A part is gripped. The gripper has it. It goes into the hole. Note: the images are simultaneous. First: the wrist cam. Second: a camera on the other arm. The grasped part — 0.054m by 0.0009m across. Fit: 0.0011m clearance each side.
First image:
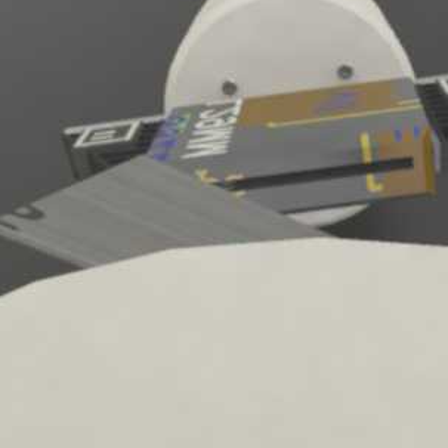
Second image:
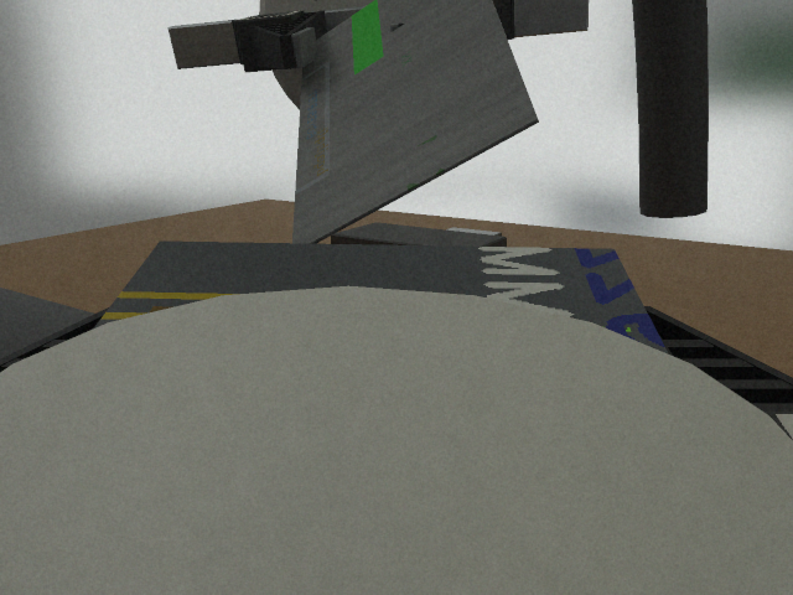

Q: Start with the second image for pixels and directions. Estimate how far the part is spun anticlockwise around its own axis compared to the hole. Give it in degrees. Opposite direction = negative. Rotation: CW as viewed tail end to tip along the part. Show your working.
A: Across its tip, its midline runs from [298, 252] to [531, 124]
Matched to the hole, that would run from [268, 198] to [541, 187]
So it's rolled about 33° clockwise
Final answer: -33
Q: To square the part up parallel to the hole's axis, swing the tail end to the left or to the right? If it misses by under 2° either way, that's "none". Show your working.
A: Tip at [406, 193]
50 mm back along its center line: [390, 61]
If it were straight, that would be at [411, 114]
The difference has a component of 26.2 px to the left
At about 4.08 px/mm, that's 26.2 / 4.08 = 6.4 mm
Its tail end leans asin(6.4 / 50) = 7° that way, so its tip points to the right
Final answer: right
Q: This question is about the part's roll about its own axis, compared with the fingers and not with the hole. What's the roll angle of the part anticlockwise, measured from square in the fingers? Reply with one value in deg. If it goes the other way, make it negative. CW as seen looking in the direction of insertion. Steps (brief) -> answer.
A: Across its tip, its midline runs from [298, 252] to [531, 124]
Square in the fingers, that would run from [272, 213] to [543, 172]
So it's rolled about 25° clockwise
Final answer: -25
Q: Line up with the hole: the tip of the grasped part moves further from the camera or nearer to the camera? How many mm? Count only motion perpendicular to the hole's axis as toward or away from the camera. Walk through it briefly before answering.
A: The second image: tip at [406, 193], hole at [380, 281]
The first image: tip at [270, 211], hole at [293, 178]
Let g be the gap along the axis, d the offset away from the second image's camera, and s the offset to the right in the second image
s ≈ 2.9 mm
In the second image it looks 16.9 mm out along the axis: 0.51 g - 0.86 d + 0.02 s = 16.9
In the first image it looks 7.1 mm out along the axis: 0.38 g + 0.88 d + 0.29 s = 7.1
Solving: g = 26.0 mm, d = -4.1 mm
Final answer: further, 4.1 mm
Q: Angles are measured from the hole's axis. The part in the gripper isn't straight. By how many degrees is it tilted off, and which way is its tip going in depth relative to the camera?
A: 15°, tip away from the camera
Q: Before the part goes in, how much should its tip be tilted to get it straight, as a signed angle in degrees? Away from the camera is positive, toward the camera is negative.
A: -15°
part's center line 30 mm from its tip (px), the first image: [270, 237]
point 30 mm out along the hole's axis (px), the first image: [288, 234]
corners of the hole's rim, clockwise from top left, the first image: [172, 187], [412, 156], [414, 168], [175, 199]
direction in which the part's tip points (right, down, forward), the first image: [-0.12, -0.16, 0.98]
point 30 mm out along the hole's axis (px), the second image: [390, 203]
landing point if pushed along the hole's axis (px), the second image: [401, 260]
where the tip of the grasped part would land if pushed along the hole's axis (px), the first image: [276, 164]
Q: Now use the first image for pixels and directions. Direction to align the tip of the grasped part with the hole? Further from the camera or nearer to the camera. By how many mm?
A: further, 2.8 mm
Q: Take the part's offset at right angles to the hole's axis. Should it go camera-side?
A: No.
